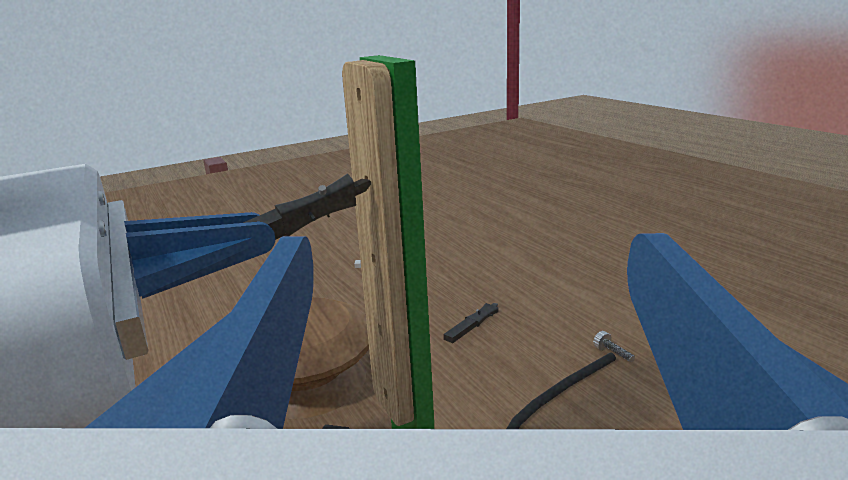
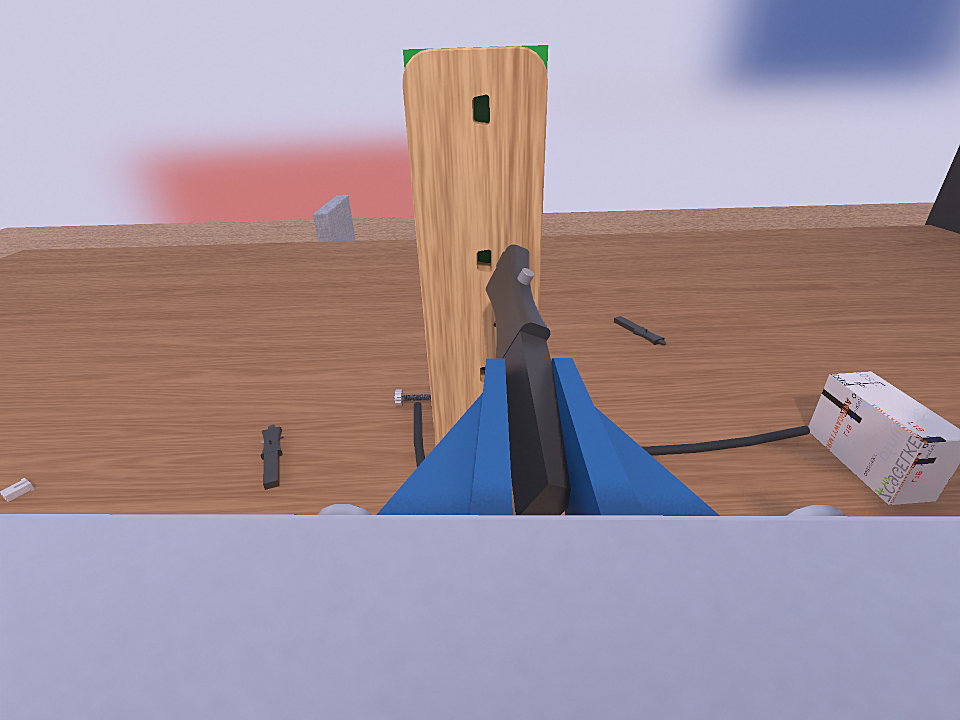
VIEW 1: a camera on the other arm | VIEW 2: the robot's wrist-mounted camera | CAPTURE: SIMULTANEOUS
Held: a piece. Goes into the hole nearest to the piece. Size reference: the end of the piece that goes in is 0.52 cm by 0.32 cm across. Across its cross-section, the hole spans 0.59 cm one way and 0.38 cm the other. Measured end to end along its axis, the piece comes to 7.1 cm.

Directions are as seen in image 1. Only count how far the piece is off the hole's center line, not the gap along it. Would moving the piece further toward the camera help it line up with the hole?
No
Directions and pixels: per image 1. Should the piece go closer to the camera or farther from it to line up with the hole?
Farther
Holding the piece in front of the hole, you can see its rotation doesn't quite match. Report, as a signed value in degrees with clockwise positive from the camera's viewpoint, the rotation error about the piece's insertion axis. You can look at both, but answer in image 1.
+26 degrees
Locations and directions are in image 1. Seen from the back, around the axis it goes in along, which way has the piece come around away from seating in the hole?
Clockwise
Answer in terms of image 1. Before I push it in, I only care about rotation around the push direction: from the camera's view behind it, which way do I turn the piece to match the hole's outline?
Counterclockwise
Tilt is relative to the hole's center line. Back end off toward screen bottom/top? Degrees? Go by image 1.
Toward screen bottom, 12°
